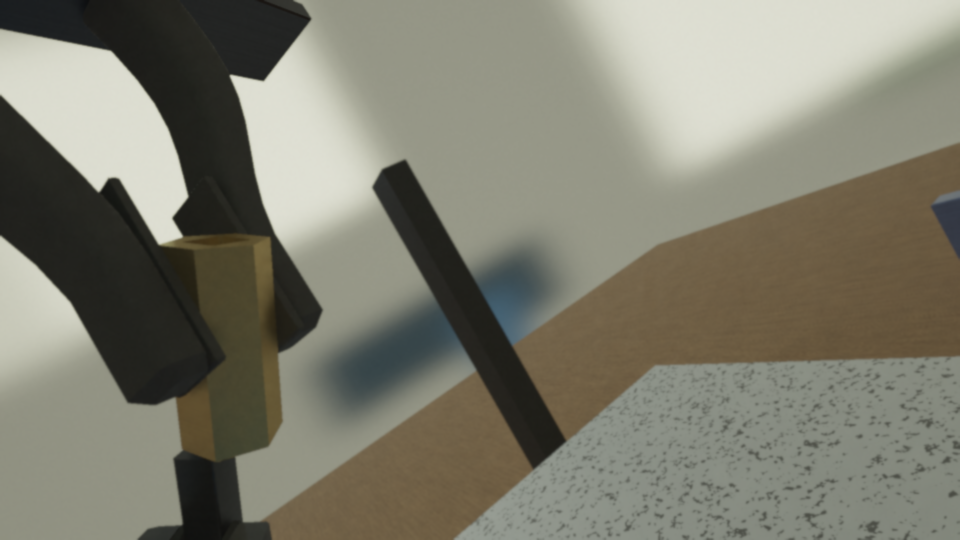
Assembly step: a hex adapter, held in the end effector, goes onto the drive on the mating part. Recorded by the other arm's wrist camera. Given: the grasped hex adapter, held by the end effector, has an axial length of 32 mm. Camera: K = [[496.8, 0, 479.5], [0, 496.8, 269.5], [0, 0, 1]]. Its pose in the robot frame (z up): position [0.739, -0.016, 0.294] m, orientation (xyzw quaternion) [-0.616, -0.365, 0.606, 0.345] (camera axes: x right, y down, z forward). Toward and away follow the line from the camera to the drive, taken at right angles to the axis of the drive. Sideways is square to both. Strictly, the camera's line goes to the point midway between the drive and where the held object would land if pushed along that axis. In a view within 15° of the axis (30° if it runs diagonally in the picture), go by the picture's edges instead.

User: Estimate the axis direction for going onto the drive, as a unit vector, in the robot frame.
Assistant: [-0.16, -0.48, -0.86]
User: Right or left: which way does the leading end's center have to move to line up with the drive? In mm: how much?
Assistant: left, 4.5 mm
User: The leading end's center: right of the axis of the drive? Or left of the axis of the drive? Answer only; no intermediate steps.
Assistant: right
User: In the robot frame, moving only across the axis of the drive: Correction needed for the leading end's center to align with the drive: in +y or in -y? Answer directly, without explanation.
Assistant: -y
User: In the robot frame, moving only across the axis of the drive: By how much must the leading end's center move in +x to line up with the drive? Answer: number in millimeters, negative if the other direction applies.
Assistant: +2.2
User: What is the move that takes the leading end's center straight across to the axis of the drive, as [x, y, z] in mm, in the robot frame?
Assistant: [2.2, -3.6, 1.6]
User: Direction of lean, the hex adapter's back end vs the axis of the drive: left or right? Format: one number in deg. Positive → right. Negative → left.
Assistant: +1
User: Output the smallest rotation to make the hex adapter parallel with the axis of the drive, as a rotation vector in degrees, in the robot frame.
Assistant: [2, -1, 0]
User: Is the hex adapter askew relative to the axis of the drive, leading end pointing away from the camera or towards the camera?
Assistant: away
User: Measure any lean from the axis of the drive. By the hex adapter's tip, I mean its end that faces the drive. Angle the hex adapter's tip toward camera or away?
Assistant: toward
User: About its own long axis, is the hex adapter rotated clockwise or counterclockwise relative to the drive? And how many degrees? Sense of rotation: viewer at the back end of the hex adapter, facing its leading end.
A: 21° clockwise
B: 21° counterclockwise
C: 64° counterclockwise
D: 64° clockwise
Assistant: A
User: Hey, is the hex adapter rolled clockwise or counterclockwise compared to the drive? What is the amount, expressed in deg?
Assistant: clockwise, 21°
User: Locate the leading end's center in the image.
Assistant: x=235, y=436
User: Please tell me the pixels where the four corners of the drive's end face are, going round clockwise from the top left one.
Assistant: x=171, y=459, x=197, y=437, x=234, y=438, x=212, y=460
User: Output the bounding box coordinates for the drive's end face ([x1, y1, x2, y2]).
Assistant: [171, 437, 234, 460]
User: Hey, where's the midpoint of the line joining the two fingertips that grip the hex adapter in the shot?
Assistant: x=245, y=361
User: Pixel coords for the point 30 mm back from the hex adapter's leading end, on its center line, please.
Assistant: x=218, y=253
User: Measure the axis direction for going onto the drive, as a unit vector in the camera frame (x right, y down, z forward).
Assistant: [0.01, 0.98, 0.19]
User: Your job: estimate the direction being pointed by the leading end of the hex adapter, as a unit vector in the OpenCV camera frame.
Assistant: [-0.02, 0.98, 0.21]
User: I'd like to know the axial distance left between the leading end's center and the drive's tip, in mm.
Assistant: 0.8 mm
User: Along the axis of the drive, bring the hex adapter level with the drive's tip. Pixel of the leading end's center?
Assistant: x=235, y=440
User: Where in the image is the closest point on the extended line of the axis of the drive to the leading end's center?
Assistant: x=203, y=443
